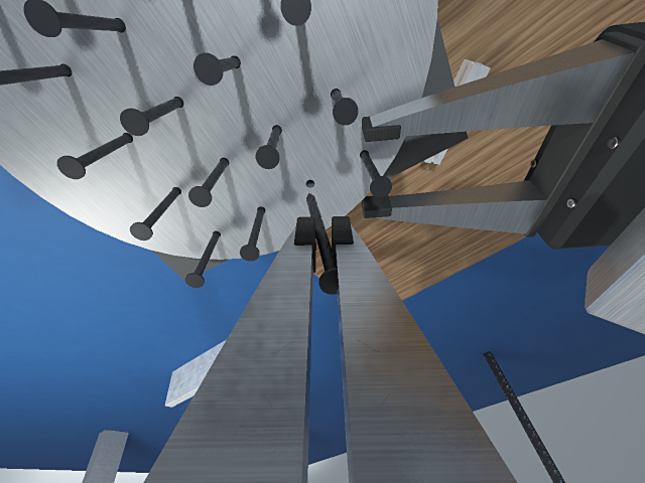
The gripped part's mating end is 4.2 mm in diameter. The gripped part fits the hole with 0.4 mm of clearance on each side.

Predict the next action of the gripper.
Tilt the gripped part's rear end 6 degrees left, pivoting on its tip. Move the gripped part 0.7 mm right and 6.7 mm away from the camera. Then guide it straight in.
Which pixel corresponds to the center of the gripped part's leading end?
(309, 193)
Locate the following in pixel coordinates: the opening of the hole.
(310, 183)
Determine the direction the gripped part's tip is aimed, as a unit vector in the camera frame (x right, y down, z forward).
[-0.15, -0.53, 0.84]
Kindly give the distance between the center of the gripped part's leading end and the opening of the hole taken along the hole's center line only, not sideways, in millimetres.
27.4 mm
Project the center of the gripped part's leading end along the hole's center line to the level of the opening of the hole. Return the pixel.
(308, 172)
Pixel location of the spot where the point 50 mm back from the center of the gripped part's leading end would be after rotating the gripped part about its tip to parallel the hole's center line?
(310, 256)
